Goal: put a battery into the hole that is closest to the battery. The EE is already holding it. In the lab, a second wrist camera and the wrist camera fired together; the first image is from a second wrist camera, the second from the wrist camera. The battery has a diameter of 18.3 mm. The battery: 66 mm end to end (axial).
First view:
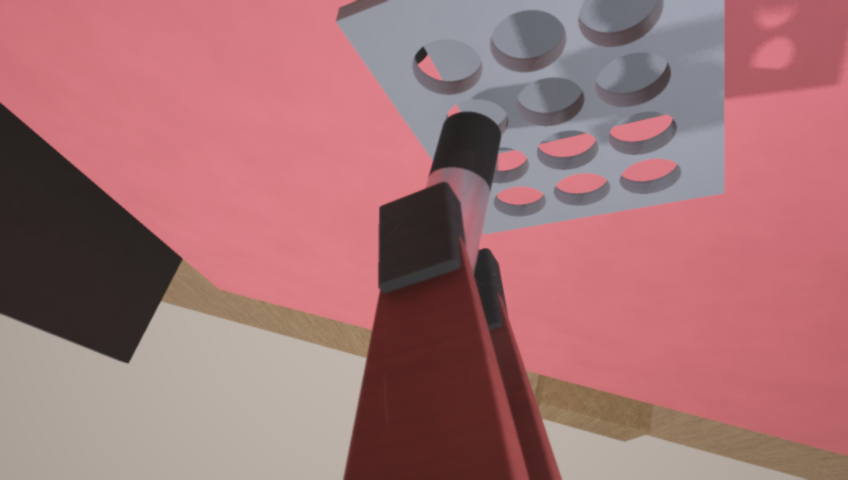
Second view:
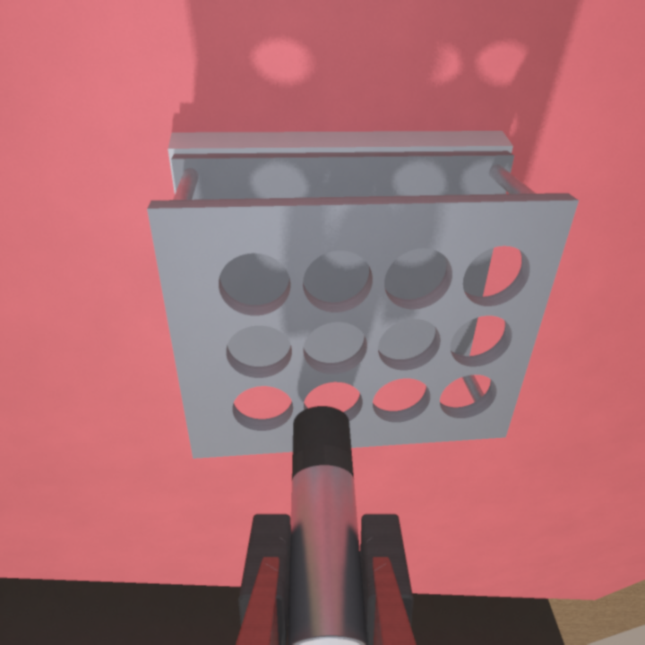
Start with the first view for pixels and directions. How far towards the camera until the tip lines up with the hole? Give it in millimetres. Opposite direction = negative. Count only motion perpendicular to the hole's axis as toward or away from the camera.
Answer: -4.8
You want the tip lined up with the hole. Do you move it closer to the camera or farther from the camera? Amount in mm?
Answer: farther, 4.8 mm
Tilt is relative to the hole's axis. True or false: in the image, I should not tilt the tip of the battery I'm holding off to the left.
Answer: False
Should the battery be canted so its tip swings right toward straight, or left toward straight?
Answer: Left
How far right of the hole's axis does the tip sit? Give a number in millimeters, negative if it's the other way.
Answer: -1.4
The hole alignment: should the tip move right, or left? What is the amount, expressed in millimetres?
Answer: right, 1.4 mm
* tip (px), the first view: (471, 132)
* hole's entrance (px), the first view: (476, 122)
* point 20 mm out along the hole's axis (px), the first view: (474, 171)
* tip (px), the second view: (321, 423)
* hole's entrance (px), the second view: (333, 405)
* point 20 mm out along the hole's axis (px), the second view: (341, 449)
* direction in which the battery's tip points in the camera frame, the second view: [-0.03, -0.66, 0.75]
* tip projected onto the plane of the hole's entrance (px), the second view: (318, 404)
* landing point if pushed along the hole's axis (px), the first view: (472, 111)
